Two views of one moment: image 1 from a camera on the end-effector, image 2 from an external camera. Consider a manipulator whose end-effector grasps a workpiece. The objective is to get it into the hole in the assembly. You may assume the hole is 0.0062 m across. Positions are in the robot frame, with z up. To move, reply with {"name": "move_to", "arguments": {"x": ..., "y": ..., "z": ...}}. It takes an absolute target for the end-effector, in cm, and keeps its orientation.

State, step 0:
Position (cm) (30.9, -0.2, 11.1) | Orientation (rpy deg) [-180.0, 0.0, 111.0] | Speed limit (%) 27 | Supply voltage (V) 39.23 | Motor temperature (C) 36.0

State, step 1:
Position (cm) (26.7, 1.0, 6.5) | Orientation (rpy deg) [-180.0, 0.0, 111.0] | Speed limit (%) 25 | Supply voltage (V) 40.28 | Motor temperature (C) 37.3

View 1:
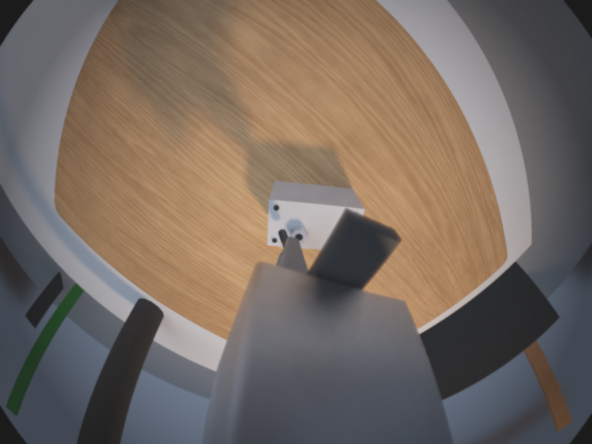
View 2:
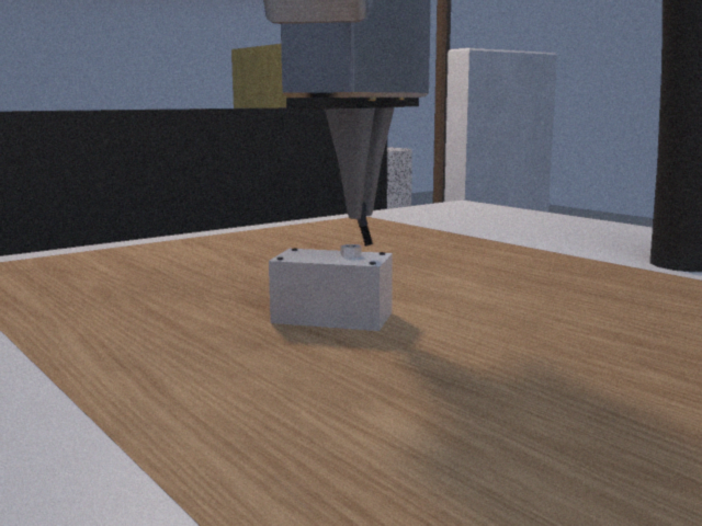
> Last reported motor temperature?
37.3 C
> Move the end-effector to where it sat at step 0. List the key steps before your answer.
Now at (26.7, 1.0, 6.5)
Move by (4.2, -1.2, 4.6)
x: 26.7 + 4.2 = 30.9
y: 1.0 - 1.2 = -0.2
z: 6.5 + 4.6 = 11.1
Answer: {"name": "move_to", "arguments": {"x": 30.9, "y": -0.2, "z": 11.1}}
